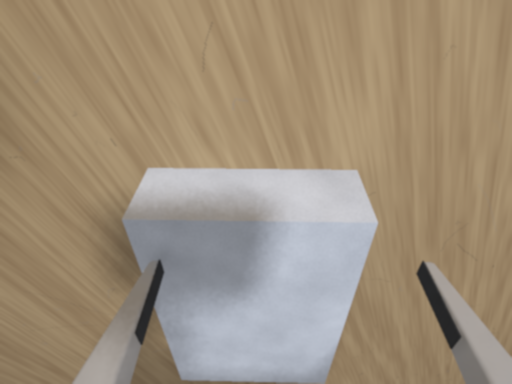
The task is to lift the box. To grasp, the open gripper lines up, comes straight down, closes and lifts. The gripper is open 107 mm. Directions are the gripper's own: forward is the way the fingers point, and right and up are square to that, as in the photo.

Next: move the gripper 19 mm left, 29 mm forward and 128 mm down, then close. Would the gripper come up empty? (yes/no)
no
